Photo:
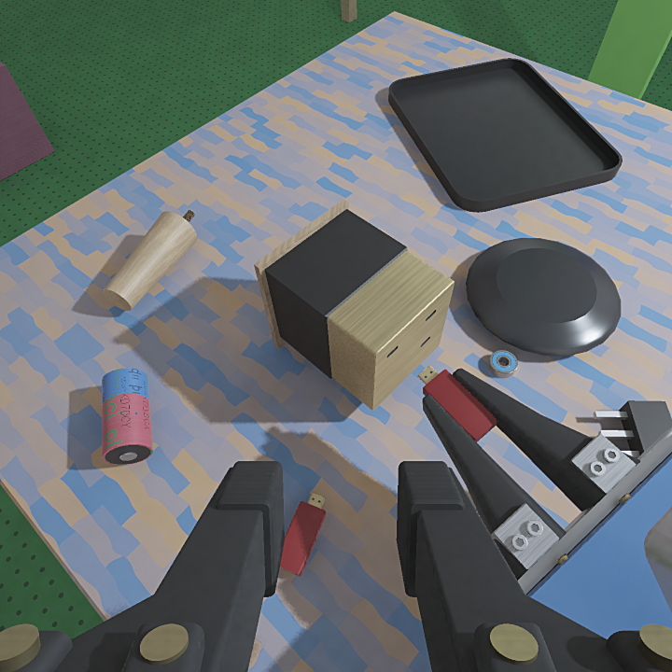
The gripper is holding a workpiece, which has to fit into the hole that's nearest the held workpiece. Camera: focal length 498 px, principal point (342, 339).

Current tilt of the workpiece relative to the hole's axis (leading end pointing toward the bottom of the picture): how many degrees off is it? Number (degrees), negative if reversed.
-8

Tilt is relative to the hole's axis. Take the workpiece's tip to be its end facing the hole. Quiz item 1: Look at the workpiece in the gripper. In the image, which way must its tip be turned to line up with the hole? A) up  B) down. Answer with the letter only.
B

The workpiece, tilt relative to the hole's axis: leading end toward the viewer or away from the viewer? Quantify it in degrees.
away, 3°

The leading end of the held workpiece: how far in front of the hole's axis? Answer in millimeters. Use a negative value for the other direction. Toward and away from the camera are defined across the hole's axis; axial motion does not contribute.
3

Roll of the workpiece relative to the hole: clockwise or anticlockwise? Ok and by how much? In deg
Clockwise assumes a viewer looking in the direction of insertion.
anticlockwise, 10°

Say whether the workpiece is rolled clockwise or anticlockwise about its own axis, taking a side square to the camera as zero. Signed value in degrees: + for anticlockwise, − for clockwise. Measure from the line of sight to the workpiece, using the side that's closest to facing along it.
-16

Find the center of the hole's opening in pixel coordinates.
(392, 351)

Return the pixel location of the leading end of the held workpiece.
(423, 370)

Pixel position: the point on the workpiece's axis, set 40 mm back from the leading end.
(485, 432)

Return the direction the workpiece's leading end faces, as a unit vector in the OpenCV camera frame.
[-0.61, -0.66, 0.44]

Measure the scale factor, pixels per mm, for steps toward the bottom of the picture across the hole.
2.0

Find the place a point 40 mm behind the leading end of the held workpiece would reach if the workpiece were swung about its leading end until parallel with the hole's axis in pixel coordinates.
(493, 423)

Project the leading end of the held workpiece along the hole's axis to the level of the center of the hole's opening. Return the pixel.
(393, 347)

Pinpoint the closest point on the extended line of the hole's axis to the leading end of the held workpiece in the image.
(422, 374)
